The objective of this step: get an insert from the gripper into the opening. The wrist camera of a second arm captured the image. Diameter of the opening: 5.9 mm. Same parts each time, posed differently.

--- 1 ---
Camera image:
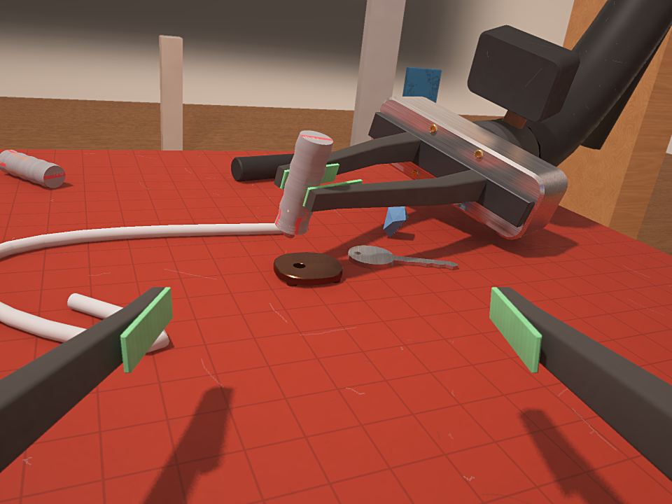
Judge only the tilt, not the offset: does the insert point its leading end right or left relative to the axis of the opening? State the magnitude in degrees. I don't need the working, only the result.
10 degrees left
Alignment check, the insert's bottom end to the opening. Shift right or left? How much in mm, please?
6.2 mm right
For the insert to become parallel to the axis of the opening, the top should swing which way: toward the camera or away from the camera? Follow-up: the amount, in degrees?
9 degrees away
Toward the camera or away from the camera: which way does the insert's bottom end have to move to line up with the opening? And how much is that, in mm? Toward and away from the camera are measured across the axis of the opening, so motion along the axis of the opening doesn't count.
6.6 mm toward
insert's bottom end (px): (288, 235)
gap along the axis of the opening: 12.3 mm

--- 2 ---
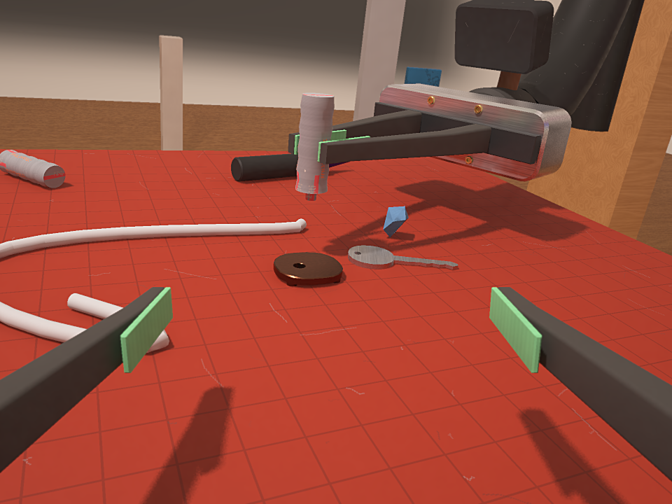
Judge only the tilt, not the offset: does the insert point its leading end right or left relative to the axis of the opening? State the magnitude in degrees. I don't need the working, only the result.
1 degree right
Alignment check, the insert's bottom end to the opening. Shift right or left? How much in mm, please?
2.6 mm left
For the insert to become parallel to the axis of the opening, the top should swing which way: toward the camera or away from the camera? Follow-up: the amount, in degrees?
0 degrees
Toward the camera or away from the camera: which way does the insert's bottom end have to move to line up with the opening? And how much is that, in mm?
24.5 mm toward
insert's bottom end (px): (310, 199)
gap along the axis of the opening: 25.3 mm

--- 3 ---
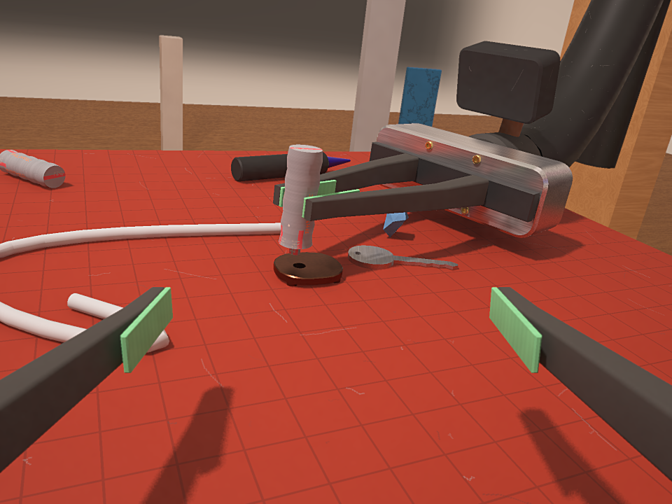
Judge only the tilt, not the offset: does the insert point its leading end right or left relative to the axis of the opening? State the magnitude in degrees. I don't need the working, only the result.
1 degree left
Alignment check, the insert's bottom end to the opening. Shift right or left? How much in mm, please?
2.8 mm right
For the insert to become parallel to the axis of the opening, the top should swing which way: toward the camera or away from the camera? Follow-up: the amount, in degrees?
0 degrees
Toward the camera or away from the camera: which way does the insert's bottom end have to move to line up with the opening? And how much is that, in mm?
3.6 mm toward
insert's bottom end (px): (294, 253)
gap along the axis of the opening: 4.7 mm

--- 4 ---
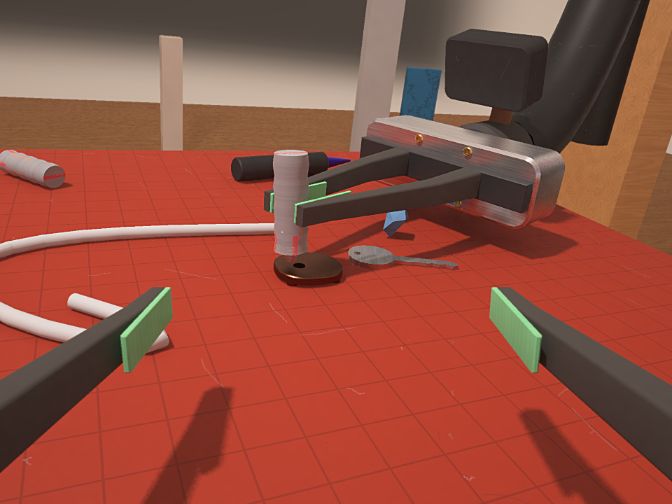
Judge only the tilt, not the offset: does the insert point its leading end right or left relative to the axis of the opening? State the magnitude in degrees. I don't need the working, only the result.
4 degrees right
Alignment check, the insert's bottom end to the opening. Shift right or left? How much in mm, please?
4.1 mm right
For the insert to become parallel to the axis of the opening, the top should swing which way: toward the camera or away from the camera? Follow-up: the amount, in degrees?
2 degrees toward
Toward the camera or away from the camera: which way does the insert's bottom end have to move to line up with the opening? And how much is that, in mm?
0.4 mm away
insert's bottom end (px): (291, 259)
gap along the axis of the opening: 2.8 mm

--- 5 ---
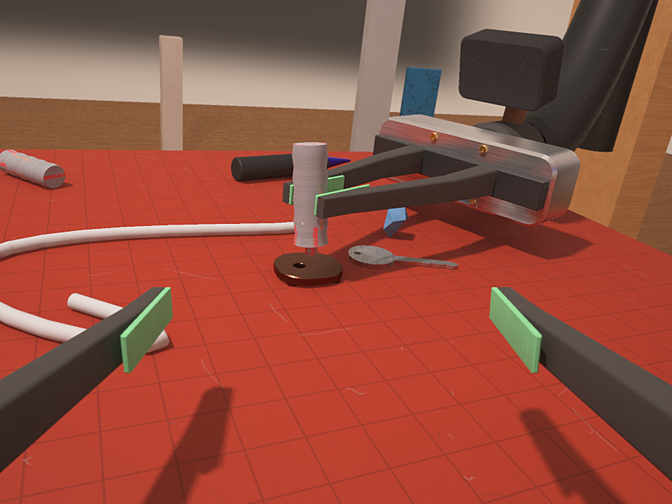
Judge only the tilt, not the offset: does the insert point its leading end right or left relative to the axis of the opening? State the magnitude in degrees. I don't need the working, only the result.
6 degrees right
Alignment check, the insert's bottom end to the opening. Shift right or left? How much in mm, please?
5.0 mm left
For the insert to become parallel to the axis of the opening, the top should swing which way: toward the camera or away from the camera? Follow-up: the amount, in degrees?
7 degrees toward
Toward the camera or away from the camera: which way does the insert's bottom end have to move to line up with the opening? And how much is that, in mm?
1.8 mm away
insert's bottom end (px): (311, 253)
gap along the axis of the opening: 7.4 mm

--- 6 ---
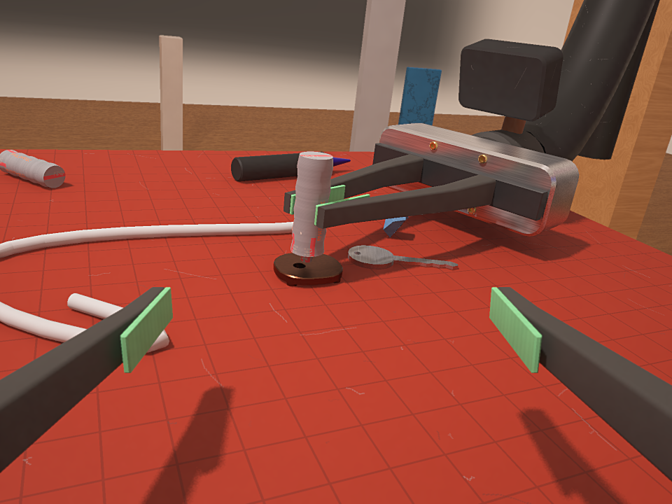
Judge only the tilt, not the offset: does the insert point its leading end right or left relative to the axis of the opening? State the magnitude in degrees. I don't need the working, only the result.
0 degrees
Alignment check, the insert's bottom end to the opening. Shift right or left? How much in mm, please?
3.1 mm left
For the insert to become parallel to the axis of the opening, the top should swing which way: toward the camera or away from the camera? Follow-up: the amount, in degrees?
0 degrees
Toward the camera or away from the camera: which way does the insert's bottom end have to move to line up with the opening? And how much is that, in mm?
0.6 mm toward
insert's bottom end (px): (306, 260)
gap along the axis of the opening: 2.8 mm

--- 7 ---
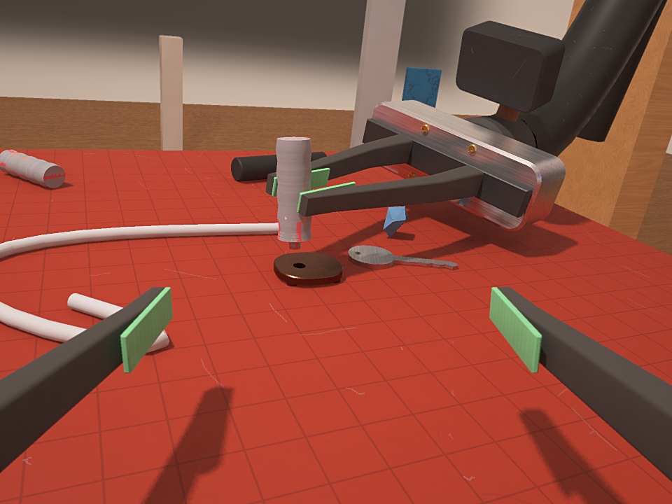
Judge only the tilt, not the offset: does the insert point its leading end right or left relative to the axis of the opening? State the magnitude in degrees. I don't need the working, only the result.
5 degrees right
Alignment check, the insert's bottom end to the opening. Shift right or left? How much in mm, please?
2.8 mm right
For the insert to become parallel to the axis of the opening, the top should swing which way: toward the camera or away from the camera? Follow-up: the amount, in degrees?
6 degrees toward
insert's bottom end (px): (294, 248)
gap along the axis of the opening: 8.7 mm

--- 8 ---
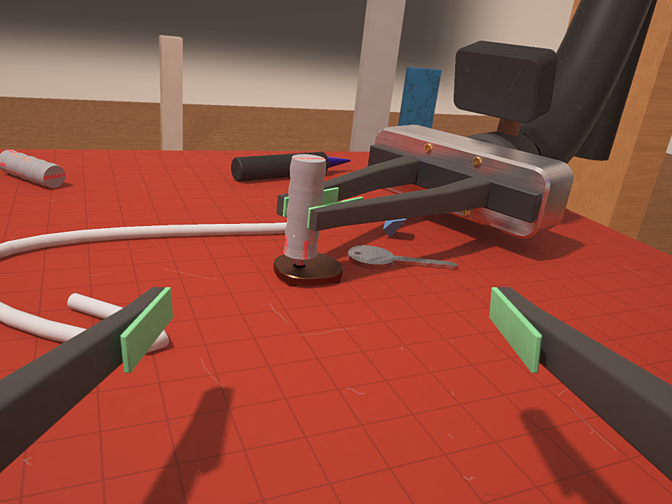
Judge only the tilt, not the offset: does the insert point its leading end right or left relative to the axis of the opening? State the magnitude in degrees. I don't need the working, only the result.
0 degrees
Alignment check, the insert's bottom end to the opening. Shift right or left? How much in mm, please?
0.0 mm
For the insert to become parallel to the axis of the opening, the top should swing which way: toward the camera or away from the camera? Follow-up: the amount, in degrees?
0 degrees
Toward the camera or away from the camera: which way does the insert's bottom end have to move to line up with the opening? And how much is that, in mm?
0.0 mm
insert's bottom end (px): (299, 262)
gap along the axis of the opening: 1.4 mm
